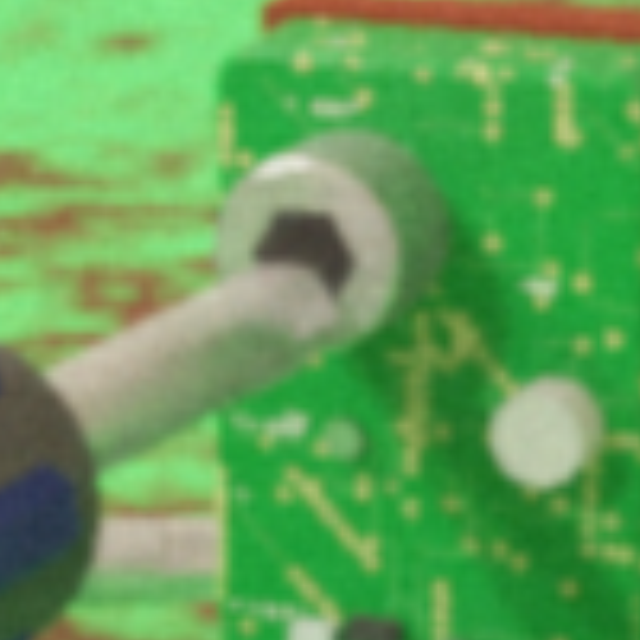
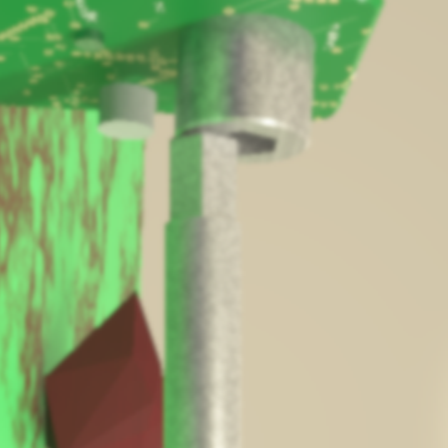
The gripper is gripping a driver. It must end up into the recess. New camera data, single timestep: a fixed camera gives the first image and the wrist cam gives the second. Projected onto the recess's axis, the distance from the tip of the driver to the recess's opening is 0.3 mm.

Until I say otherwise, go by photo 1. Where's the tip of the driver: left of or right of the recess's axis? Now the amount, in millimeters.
left, 0.9 mm
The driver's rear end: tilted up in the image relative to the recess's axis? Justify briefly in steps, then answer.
Tip at [290, 311]
50 mm back along its center line: [40, 442]
If it were straight, that would be at [41, 470]
The difference has a component of 27.6 px up in the image
At about 12.51 px/mm, that's 27.6 / 12.51 = 2.2 mm
Its rear end leans asin(2.2 / 50) = 3° that way, so its tip points down in the image
=> yes
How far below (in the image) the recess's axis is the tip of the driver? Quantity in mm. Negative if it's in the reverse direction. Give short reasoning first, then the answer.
Tip at [290, 311], recess at [304, 258]
Gap along the axis ≈ 0.3 mm
Pushed straight in, it lands at [291, 310]
Its miss has a component of 54.1 px down in the image
Scale that way ≈ 11.56 px/mm
Offset = 54.1 / 11.56 = 4.7 mm
=> 4.7
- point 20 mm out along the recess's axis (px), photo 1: [209, 316]
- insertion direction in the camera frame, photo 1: [0.48, -0.24, 0.85]
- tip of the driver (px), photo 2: [203, 141]
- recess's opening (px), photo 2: [241, 144]
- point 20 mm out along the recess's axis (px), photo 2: [234, 309]
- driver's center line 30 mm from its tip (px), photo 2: [203, 393]
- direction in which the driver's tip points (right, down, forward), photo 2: [0.00, -1.00, 0.00]
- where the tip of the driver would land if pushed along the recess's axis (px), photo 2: [203, 139]
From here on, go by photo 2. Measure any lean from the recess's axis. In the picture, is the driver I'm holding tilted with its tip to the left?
Yes
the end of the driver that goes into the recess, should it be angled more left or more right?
right
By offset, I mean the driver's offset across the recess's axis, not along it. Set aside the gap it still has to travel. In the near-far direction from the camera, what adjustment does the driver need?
Move it farther from the camera.
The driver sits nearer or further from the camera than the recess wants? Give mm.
Nearer, 1.2 mm.
